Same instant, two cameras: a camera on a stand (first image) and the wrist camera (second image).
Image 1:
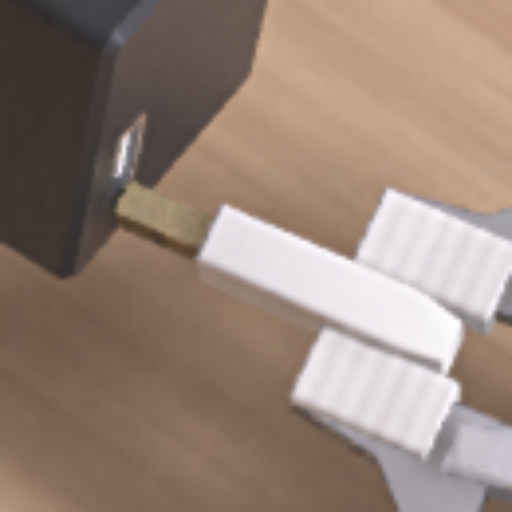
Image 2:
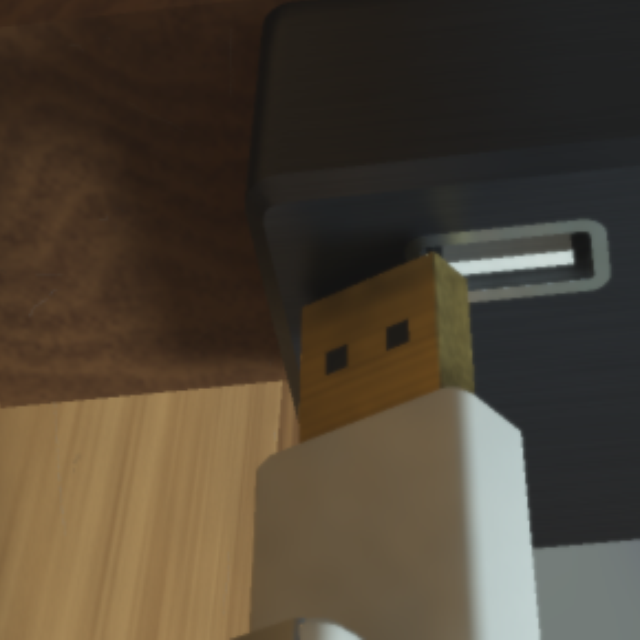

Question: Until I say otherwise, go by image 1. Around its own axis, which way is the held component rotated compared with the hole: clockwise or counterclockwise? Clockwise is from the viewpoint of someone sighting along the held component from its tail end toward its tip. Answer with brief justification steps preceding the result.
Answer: Across its tip, its midline runs from [117, 220] to [132, 188]
Matched to the hole, that would run from [117, 217] to [132, 192]
So it's rolled about 27° counterclockwise
Answer: Counterclockwise
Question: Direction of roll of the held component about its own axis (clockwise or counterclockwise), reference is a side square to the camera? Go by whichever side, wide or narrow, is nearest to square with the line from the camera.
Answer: Clockwise
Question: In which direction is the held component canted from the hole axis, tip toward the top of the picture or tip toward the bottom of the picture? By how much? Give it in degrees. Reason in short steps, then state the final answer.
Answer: Tip at [124, 204]
30 mm back along its center line: [341, 300]
If it were straight, that would be at [323, 326]
The difference has a component of 31.5 px toward the top of the picture
At about 7.99 px/mm, that's 31.5 / 7.99 = 3.9 mm
Its tail end leans asin(3.9 / 30) = 7° that way, so its tip points toward the bottom of the picture
Answer: 7 degrees down
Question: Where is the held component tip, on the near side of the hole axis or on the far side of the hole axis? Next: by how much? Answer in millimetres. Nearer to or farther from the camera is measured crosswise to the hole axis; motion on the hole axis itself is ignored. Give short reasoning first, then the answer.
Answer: Image 1: tip at [124, 204], hole at [124, 161]
Image 2: tip at [383, 291], hole at [507, 263]
Let g be the gap along the axis, d the offset away from image 1's camera, and s the offset downward in image 1
s ≈ 4.7 mm
In image 1 it looks 2.9 mm out along the axis: 0.97 g + 0.25 d = 2.9
In image 2 it looks -9.3 mm across the axis (right is positive): -0.81 d - 0.59 s = -9.3
Solving: g = 0.9 mm, d = 8.1 mm
Answer: 8.1 mm to the far side
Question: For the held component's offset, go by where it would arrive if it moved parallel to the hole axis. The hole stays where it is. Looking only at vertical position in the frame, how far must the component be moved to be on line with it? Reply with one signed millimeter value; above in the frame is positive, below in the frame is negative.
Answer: +4.7 mm
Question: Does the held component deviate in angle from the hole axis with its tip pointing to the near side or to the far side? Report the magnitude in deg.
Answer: 6 degrees to the near side
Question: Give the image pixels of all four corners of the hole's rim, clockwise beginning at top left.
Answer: [141, 119], [129, 177], [107, 202], [119, 144]
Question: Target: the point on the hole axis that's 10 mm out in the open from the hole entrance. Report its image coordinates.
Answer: [191, 201]
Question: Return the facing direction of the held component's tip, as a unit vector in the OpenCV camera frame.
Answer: [-0.89, -0.40, 0.21]
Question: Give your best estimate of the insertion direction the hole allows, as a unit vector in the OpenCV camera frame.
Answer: [-0.81, -0.50, 0.31]
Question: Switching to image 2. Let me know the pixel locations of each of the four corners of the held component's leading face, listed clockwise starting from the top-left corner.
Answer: [299, 305], [433, 248], [468, 277], [335, 332]
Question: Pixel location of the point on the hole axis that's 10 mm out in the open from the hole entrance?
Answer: [518, 372]
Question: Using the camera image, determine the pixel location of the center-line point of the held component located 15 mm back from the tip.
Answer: [387, 488]
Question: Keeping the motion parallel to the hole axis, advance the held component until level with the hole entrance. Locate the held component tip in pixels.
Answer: [383, 282]
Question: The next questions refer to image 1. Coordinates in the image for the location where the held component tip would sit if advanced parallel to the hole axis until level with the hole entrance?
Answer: [118, 201]
